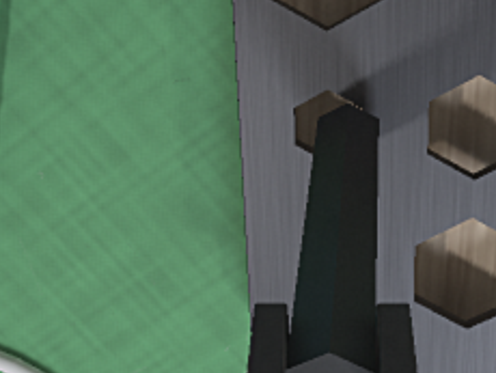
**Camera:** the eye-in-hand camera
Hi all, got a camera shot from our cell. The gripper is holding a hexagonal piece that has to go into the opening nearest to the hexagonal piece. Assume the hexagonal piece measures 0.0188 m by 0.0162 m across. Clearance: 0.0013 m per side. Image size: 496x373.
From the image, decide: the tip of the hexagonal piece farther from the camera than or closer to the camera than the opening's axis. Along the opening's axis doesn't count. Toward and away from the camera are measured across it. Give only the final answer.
closer
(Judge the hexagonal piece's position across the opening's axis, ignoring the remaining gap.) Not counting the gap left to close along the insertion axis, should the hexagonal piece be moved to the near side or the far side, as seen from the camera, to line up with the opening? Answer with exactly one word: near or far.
far
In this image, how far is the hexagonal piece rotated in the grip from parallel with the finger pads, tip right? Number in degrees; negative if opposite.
+3
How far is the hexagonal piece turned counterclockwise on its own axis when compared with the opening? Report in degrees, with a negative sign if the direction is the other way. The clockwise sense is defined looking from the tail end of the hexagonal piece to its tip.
-1
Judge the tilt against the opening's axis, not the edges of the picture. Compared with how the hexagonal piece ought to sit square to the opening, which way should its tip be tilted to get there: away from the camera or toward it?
Away from the camera
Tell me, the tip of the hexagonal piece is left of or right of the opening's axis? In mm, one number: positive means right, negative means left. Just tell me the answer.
+6
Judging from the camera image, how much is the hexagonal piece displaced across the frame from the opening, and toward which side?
6 mm toward the right
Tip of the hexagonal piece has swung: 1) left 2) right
1
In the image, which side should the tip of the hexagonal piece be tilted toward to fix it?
Right
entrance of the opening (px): (328, 127)
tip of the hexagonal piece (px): (348, 133)
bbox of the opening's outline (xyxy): [293, 91, 362, 161]
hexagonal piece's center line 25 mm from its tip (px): (344, 184)
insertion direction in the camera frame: [0.07, -0.39, 0.92]
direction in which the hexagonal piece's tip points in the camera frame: [0.05, -0.53, 0.85]
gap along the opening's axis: 7 mm
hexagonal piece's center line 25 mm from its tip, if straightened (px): (342, 170)
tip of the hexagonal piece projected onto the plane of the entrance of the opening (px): (349, 124)
